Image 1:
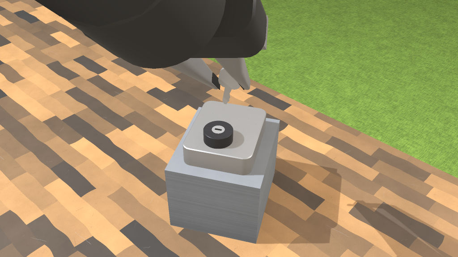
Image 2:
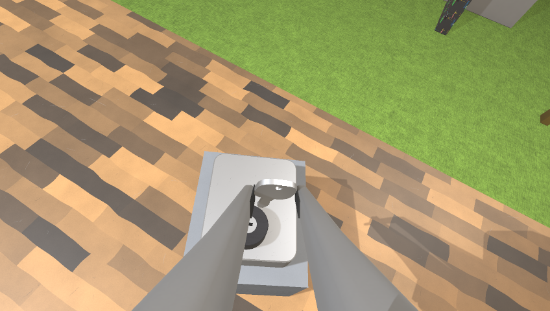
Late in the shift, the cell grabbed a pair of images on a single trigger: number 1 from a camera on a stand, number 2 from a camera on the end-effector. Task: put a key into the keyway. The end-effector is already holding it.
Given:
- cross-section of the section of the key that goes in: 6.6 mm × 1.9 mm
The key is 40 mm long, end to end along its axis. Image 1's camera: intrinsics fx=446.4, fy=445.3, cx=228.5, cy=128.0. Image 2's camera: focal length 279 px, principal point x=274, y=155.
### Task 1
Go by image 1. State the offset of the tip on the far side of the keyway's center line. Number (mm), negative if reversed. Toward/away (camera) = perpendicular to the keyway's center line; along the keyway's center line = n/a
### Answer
0.5
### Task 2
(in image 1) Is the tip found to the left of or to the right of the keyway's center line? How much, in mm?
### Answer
right, 6.8 mm
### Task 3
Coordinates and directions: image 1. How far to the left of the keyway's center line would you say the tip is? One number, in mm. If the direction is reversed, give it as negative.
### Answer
-6.8
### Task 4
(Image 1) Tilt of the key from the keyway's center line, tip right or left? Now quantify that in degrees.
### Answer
left, 8°
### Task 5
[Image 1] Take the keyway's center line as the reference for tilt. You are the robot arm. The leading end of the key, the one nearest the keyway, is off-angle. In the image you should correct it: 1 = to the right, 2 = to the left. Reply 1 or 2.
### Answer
1
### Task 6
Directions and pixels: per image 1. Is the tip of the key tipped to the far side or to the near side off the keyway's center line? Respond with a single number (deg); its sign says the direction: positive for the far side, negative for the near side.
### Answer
5
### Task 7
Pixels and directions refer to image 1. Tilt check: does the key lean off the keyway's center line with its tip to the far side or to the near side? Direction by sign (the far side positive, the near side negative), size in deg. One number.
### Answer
5
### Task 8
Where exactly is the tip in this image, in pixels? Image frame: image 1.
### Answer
x=225, y=103
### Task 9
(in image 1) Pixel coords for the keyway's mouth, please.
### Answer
x=218, y=129
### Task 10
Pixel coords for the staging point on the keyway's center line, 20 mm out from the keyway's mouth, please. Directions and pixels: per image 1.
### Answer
x=218, y=112
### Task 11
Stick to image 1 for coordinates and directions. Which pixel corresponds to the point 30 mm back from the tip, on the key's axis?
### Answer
x=230, y=77
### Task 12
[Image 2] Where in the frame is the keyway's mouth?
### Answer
x=247, y=224
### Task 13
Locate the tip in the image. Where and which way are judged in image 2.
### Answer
x=261, y=206
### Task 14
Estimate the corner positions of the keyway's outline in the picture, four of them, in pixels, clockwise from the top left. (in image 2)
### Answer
x=242, y=222, x=252, y=222, x=252, y=226, x=242, y=225
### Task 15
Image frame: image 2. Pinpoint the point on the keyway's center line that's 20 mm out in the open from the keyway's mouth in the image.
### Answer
x=249, y=214
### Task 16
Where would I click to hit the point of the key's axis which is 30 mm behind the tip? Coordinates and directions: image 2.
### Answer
x=275, y=189
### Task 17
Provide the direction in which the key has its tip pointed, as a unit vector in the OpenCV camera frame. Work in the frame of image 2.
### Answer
[-0.29, 0.45, 0.85]
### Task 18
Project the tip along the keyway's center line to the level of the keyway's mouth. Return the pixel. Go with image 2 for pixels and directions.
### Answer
x=257, y=221
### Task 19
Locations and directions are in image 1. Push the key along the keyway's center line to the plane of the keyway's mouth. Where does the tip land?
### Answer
x=225, y=129
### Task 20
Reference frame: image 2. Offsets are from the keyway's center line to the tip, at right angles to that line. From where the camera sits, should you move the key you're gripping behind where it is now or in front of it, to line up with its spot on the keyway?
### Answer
In front
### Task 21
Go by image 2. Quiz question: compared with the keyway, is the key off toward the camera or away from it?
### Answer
Away from it
